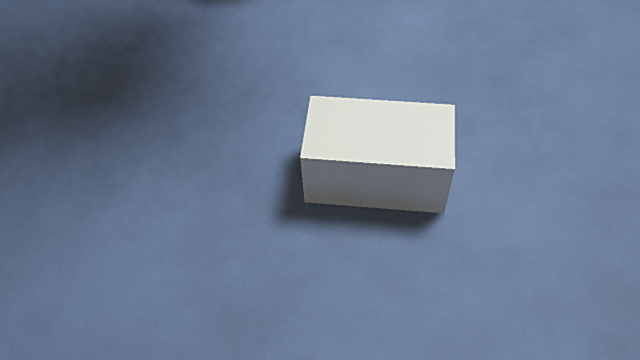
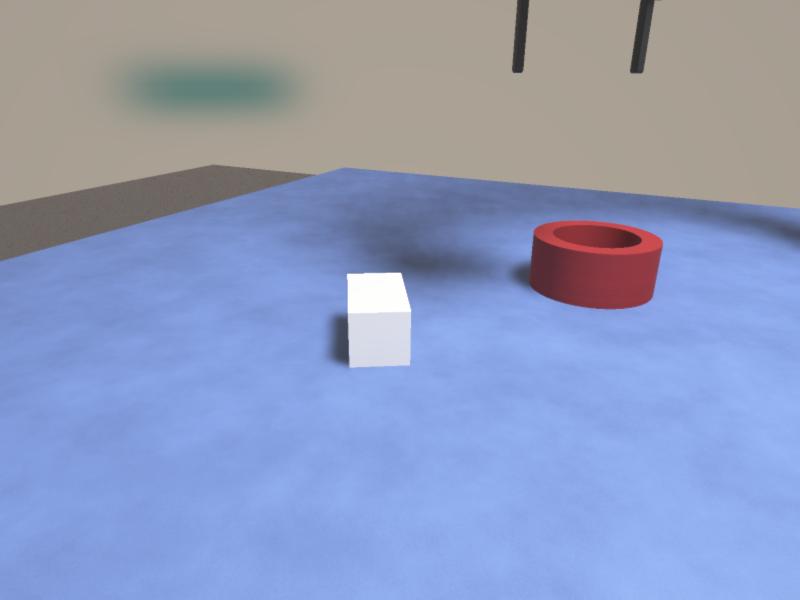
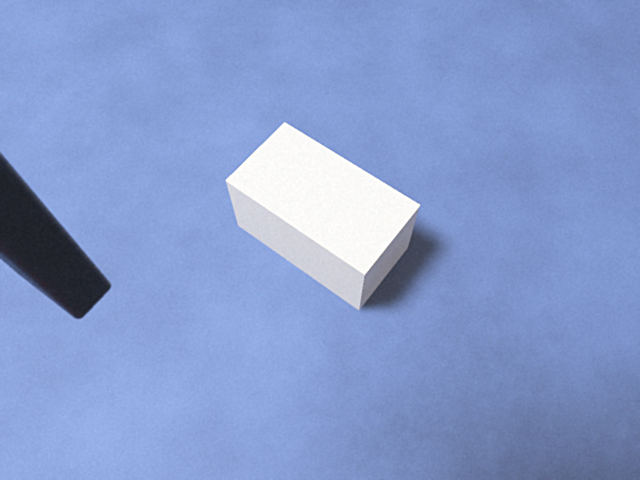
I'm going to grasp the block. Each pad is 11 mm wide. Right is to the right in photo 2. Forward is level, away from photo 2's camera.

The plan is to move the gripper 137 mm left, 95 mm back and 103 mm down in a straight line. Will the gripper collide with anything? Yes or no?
No
